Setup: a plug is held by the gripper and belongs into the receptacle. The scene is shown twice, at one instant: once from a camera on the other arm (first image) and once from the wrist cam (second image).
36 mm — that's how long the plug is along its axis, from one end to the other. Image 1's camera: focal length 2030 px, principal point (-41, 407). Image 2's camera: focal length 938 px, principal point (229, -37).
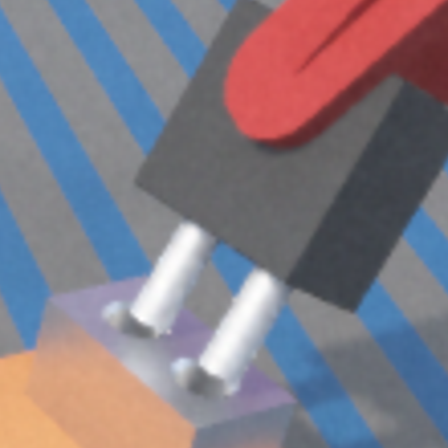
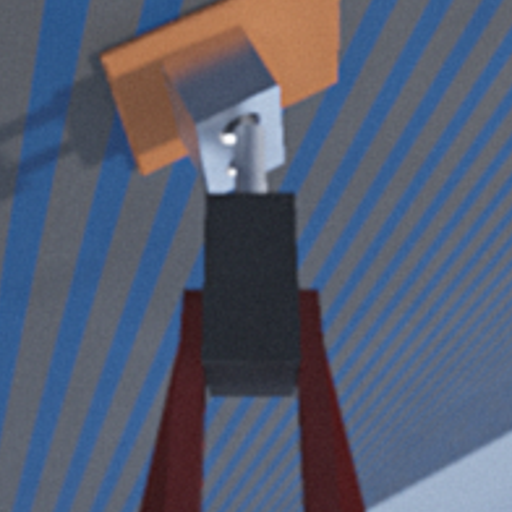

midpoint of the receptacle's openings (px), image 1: (169, 347)
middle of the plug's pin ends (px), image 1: (182, 346)
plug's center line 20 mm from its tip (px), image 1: (277, 185)
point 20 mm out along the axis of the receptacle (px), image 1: (213, 189)
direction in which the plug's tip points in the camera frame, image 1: [-0.48, 0.85, 0.21]
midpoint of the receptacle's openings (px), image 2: (243, 145)
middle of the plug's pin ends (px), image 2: (249, 145)
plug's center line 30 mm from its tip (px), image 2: (251, 339)
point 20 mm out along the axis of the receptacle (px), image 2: (302, 248)
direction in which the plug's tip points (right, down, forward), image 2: [0.00, -0.83, 0.56]
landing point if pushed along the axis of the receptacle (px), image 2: (244, 137)
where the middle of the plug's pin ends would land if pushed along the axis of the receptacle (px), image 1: (178, 359)
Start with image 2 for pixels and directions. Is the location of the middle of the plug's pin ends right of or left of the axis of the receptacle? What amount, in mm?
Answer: right, 0.9 mm
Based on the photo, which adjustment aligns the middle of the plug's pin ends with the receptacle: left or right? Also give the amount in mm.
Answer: left, 0.9 mm
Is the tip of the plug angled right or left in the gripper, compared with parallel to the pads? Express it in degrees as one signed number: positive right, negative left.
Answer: 0
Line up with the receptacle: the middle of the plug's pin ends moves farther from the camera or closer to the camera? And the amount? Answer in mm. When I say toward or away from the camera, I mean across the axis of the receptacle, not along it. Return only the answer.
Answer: farther, 2.1 mm
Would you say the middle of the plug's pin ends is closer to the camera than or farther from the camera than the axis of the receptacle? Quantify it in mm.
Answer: closer, 2.1 mm
